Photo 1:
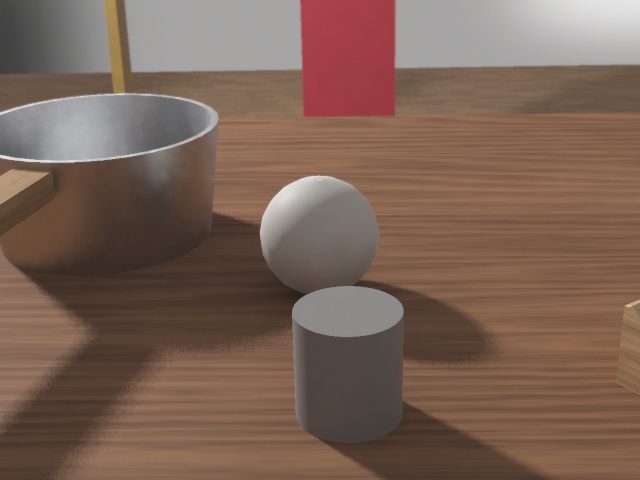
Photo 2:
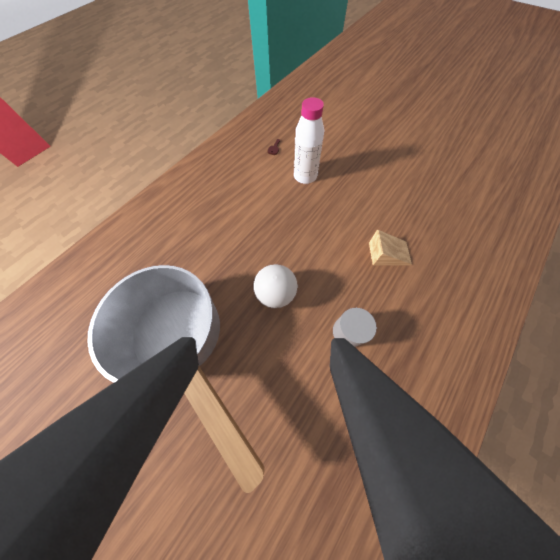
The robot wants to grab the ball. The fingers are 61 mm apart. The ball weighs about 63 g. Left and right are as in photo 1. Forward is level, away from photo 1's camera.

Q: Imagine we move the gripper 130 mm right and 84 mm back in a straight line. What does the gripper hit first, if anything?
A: Nothing
